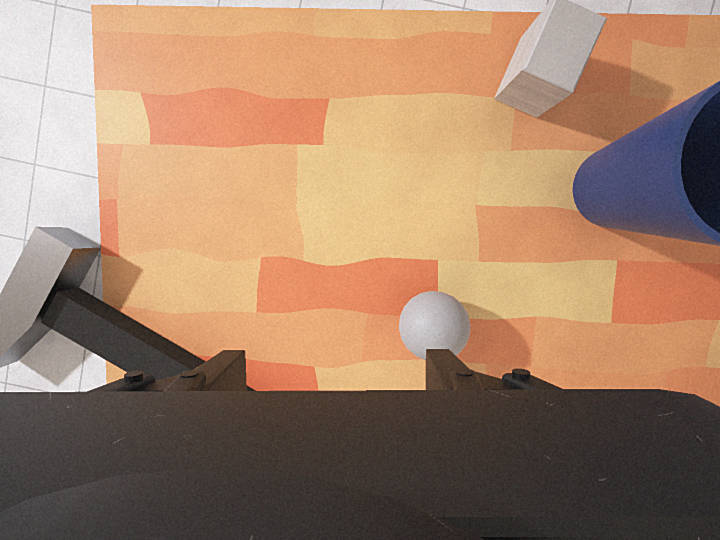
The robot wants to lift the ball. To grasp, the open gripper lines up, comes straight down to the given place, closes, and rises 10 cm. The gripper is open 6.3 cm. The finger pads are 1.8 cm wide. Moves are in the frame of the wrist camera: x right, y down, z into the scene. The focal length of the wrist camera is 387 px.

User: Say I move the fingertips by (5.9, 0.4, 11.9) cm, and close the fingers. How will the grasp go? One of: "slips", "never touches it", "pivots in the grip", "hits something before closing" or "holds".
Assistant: holds

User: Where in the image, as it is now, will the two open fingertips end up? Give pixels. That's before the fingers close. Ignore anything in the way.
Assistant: (388, 331) and (483, 331)

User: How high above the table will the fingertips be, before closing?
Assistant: 1.8 cm
